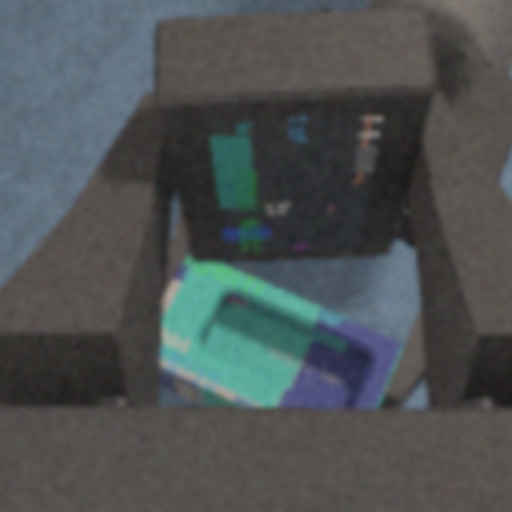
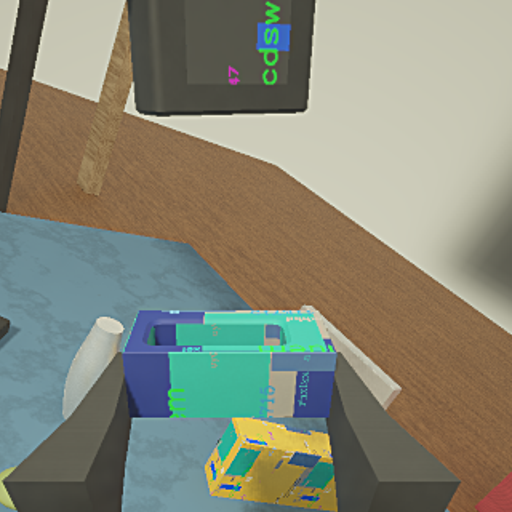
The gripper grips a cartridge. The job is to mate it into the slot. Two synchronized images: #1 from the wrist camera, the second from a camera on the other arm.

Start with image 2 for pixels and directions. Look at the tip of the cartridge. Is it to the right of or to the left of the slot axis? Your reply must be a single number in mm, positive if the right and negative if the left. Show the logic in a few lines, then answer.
Leading end at [223, 113], slot at [216, 331]
Gap along the axis ≈ 50.0 mm
Pushed straight in, it lands at [223, 341]
Its miss has a component of 6.8 px to the right
Scale that way ≈ 3.94 px/mm
Offset = 6.8 / 3.94 = 1.7 mm
Answer: 1.7

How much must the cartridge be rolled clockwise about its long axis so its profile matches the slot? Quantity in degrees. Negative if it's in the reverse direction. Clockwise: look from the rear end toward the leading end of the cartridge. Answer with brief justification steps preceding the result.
Across its leading end, its midline runs from [148, 115] to [290, 111]
Matched to the slot, that would run from [143, 113] to [303, 113]
So it's rolled about 27° anticlockwise
Answer: 27

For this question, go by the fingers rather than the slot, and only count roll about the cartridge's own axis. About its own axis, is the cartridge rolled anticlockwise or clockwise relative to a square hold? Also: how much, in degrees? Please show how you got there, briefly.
Across its leading end, its midline runs from [148, 115] to [290, 111]
Square in the fingers, that would run from [146, 115] to [292, 112]
So it's rolled about 3° anticlockwise
Answer: 3 degrees anticlockwise

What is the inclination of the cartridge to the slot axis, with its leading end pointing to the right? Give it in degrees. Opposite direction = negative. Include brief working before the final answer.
Leading end at [223, 113]
10 mm back along its center line: [223, 53]
If it were straight, that would be at [223, 53]
The difference has a component of 0.0 px to the left
At about 5.3 px/mm, that's 0.0 / 5.3 = 0.0 mm
Its rear end leans asin(0.0 / 10) = 0° that way
Answer: 0

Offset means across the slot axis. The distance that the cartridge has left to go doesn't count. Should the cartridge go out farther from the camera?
Yes
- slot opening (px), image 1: [284, 348]
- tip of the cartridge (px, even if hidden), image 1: [290, 227]
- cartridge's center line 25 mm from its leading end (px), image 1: [291, 156]
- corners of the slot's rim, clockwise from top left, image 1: [225, 286], [375, 353], [348, 415], [194, 344]
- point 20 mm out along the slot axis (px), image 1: [285, 318]
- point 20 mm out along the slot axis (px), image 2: [216, 255]
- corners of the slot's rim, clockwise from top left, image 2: [152, 320], [282, 320], [288, 343], [144, 343]
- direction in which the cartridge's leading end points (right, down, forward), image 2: [0.00, 0.86, 0.51]
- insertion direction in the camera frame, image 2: [0.00, 0.86, 0.51]
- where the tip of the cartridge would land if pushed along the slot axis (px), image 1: [288, 322]

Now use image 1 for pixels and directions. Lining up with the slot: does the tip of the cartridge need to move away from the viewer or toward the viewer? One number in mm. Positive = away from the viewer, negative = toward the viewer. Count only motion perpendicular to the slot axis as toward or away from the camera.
-5.8

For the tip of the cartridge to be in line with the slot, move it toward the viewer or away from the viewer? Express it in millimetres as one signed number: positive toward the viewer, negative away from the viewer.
5.8
